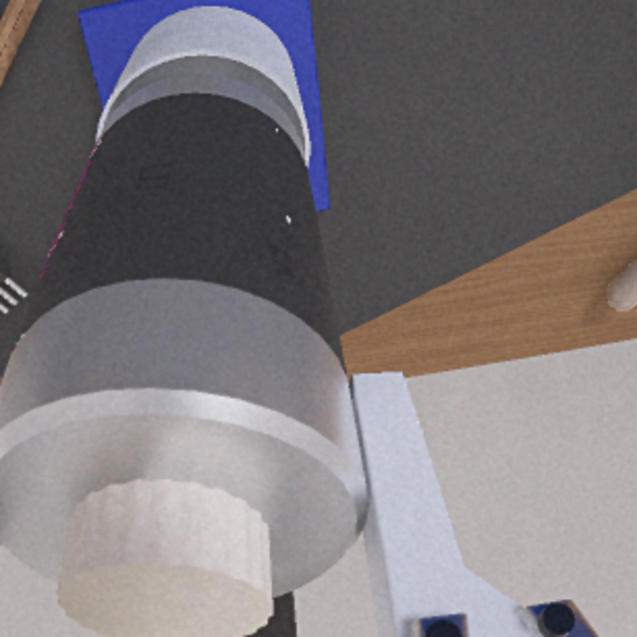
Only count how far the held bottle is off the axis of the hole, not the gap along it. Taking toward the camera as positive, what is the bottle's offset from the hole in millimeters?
1.2 mm
